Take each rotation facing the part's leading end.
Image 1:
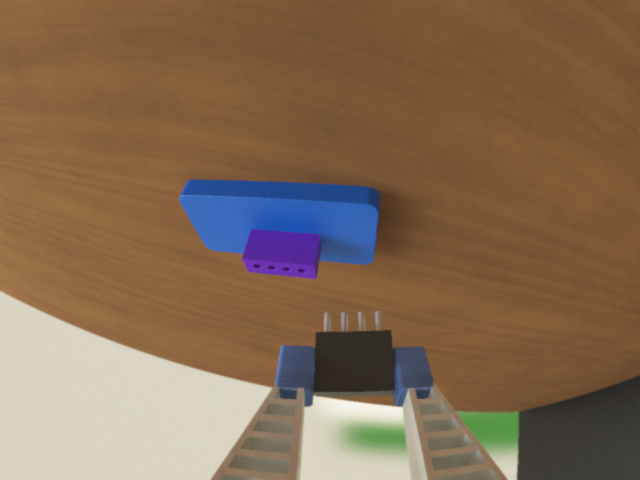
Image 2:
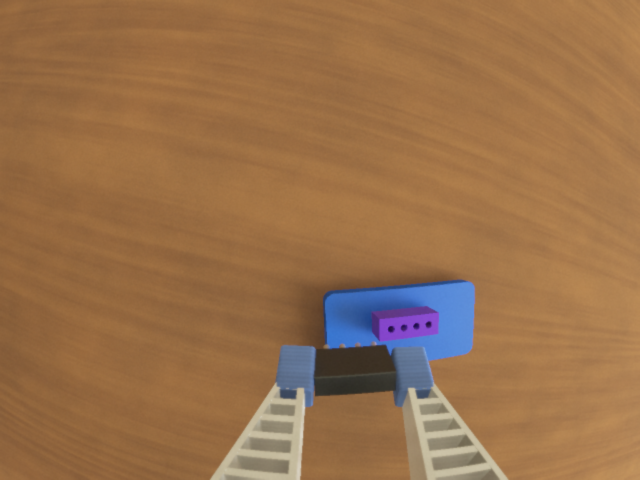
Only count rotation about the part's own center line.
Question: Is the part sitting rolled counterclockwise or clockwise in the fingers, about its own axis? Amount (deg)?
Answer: clockwise, 5 deg
